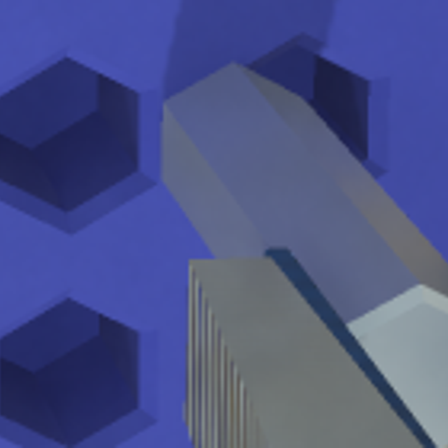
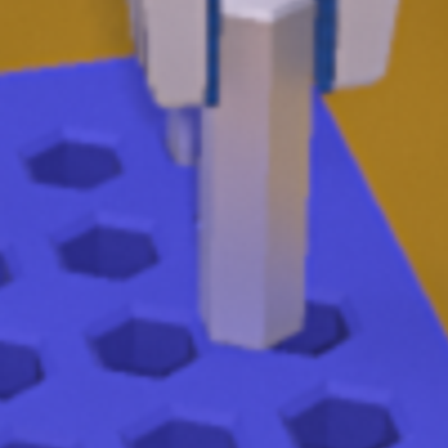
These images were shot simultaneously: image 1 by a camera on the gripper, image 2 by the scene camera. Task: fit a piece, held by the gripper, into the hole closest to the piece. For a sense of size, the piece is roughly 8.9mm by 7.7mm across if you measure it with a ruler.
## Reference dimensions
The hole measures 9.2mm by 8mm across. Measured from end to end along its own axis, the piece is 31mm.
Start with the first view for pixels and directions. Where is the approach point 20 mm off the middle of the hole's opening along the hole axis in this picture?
(425, 275)
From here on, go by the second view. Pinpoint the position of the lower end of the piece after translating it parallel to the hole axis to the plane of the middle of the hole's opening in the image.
(250, 326)
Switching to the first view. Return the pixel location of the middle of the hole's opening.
(301, 128)
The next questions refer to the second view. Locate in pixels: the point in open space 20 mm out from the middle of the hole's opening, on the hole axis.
(306, 107)
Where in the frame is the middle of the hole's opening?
(298, 318)
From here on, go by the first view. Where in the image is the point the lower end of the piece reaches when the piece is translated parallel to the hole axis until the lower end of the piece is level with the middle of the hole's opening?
(228, 133)
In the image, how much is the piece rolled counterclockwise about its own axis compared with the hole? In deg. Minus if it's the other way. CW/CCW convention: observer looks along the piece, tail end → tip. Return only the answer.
-1
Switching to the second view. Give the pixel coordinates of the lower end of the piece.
(250, 324)
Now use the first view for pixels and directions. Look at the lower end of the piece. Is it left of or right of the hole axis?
left
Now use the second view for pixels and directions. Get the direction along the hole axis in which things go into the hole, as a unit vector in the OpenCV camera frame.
[0.04, 0.76, 0.65]
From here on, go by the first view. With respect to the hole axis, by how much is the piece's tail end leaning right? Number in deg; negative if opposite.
0
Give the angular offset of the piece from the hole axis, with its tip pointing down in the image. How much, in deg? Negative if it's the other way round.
0
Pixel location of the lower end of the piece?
(229, 134)
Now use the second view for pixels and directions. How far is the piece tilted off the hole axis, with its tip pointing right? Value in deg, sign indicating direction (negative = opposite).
0
